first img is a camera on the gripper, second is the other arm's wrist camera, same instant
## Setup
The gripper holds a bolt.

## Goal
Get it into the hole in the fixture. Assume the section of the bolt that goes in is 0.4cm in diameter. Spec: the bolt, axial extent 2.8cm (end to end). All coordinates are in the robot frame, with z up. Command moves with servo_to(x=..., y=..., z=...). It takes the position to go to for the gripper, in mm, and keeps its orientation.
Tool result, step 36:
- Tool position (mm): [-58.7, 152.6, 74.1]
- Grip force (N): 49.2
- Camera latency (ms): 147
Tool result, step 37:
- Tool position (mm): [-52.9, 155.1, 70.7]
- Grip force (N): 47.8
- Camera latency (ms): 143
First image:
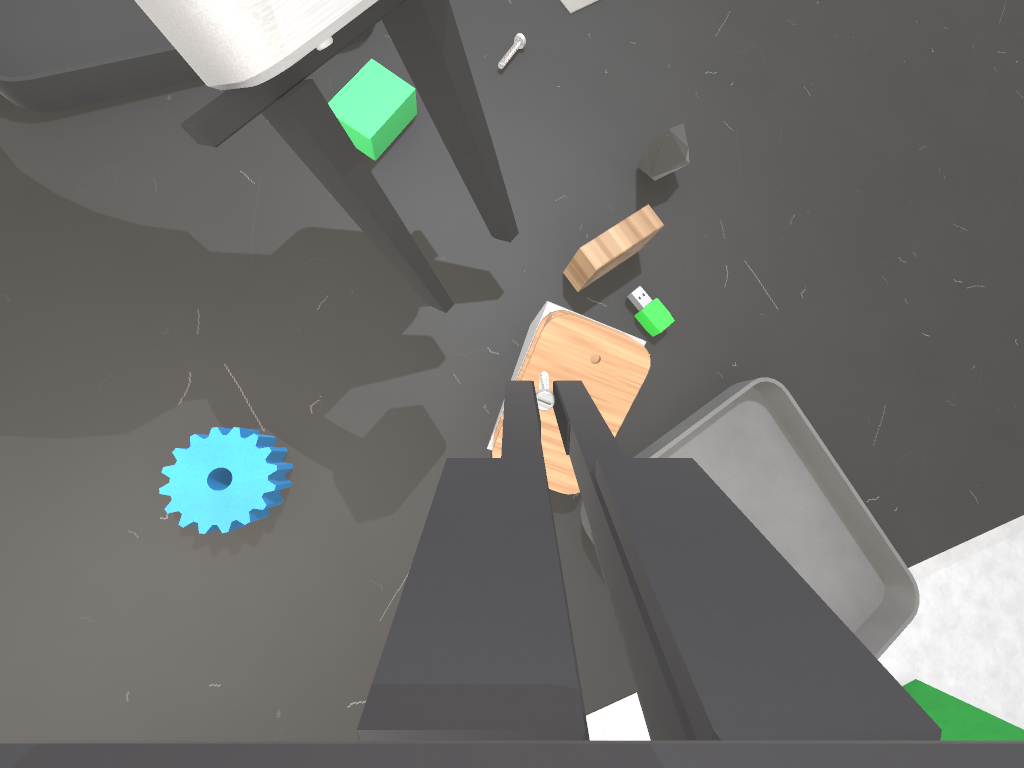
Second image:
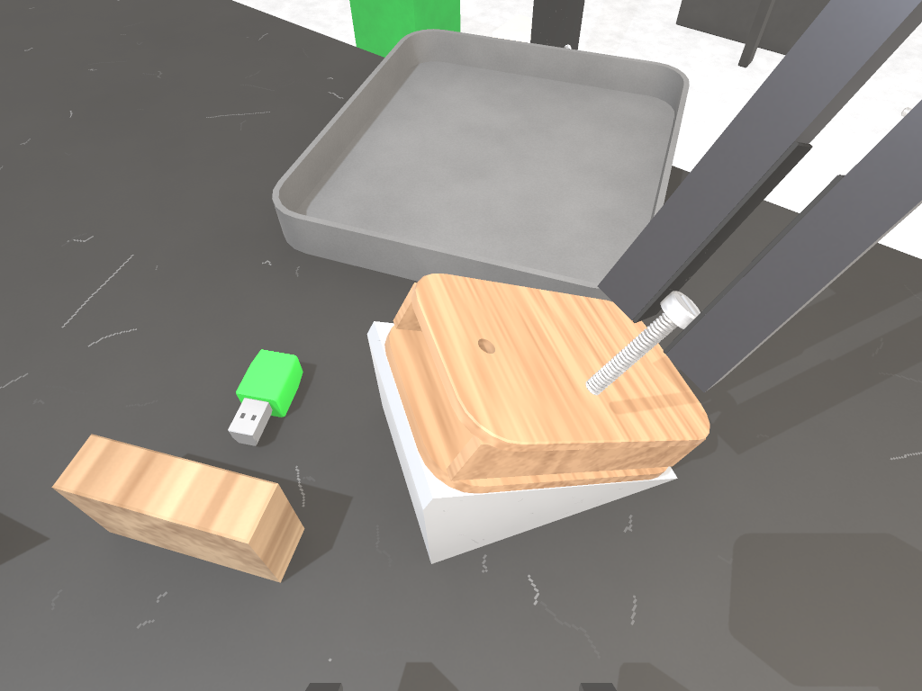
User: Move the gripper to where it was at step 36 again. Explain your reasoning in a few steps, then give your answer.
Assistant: Now at [-52.9, 155.1, 70.7]
Move by [-5.8, -2.5, 3.4]
x: -52.9 - 5.8 = -58.7
y: 155.1 - 2.5 = 152.6
z: 70.7 + 3.4 = 74.1
Final answer: servo_to(x=-58.7, y=152.6, z=74.1)

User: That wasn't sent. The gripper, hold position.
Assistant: servo_to(x=-52.9, y=155.1, z=70.7)
